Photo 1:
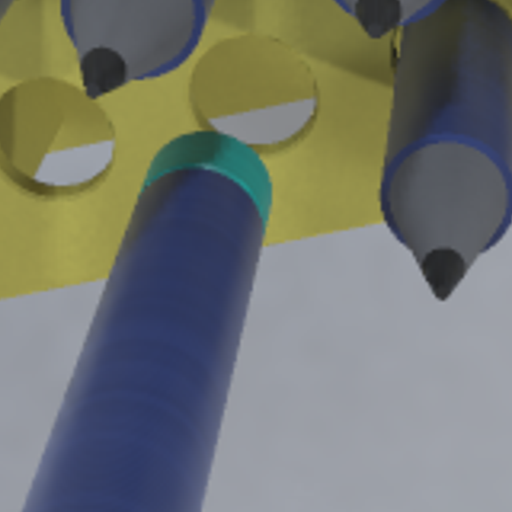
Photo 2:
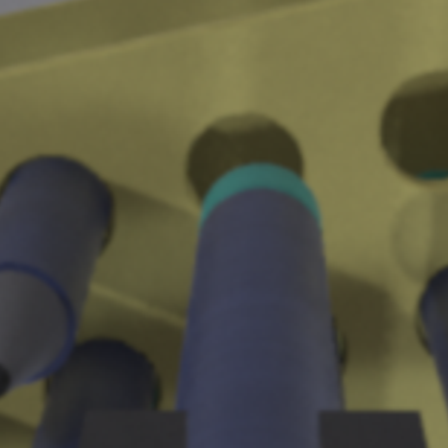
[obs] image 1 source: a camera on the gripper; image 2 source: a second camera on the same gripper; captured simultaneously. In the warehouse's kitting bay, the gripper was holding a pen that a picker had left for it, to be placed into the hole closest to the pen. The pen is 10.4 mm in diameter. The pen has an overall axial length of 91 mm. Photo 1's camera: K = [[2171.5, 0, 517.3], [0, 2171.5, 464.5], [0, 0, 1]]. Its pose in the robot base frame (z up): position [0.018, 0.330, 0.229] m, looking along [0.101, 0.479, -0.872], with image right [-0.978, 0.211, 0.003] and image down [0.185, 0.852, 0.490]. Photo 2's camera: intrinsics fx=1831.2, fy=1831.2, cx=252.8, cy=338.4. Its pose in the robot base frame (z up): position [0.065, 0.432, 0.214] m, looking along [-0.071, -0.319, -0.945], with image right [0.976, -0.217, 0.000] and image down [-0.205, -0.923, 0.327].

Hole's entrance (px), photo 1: (251, 97)
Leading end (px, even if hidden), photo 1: (210, 186)
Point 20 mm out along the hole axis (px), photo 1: (226, 181)
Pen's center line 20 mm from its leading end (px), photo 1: (180, 287)
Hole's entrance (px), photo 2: (245, 173)
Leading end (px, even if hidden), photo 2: (260, 220)
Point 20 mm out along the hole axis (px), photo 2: (244, 229)
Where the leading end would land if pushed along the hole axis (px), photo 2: (260, 166)
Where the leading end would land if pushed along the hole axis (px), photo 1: (236, 104)
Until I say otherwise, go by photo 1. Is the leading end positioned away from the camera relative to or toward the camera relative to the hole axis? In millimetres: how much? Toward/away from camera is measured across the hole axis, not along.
Away, 1 mm
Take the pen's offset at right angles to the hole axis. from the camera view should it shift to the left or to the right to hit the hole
to the right
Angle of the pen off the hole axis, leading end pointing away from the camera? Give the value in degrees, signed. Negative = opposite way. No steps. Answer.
0
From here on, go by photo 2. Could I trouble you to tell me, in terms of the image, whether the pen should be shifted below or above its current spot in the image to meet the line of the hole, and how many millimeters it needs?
Below, 1 mm
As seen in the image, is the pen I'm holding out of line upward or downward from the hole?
upward
